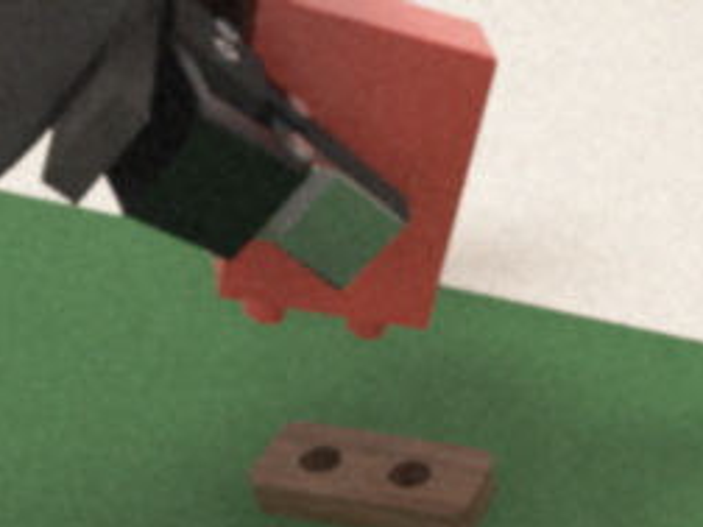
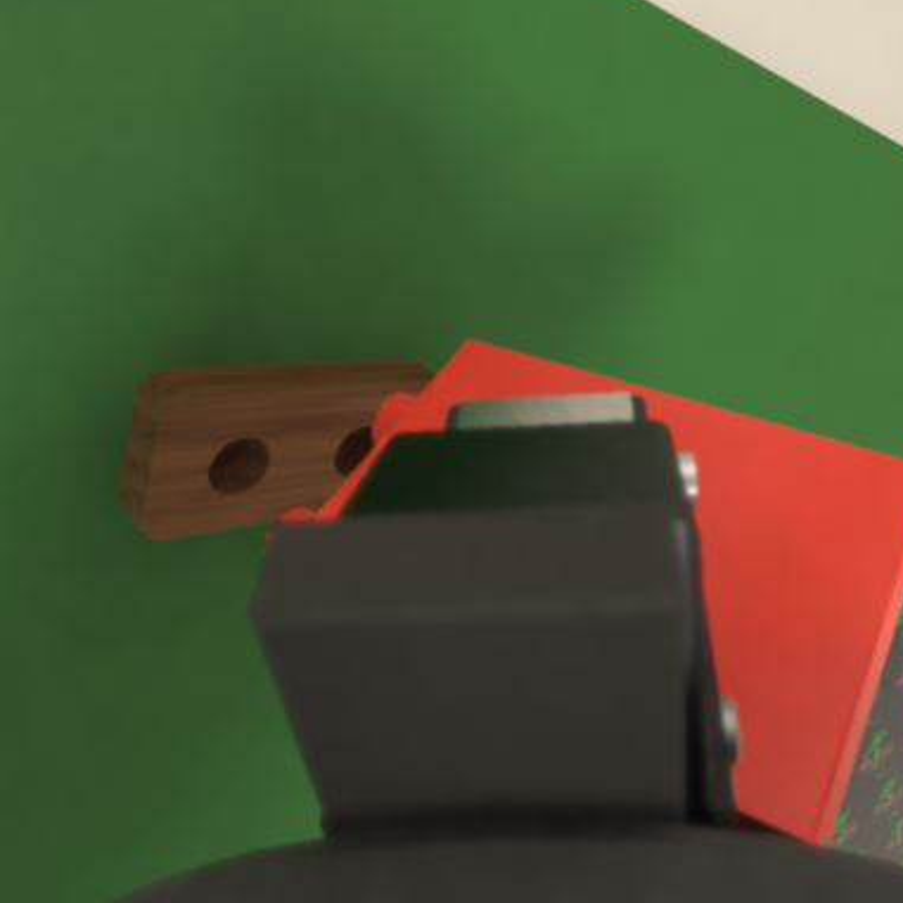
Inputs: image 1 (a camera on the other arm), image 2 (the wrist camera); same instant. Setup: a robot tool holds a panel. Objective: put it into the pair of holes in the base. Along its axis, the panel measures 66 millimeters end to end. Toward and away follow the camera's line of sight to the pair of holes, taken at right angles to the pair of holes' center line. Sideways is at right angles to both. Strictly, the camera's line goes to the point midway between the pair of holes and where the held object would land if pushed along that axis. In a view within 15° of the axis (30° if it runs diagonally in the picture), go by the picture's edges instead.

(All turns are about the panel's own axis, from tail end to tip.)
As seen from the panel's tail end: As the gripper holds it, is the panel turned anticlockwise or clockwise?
anticlockwise
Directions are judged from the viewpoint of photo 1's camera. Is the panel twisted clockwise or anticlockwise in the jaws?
anticlockwise
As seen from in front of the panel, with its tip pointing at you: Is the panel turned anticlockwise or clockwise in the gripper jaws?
clockwise
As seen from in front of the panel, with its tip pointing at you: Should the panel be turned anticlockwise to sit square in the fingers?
yes
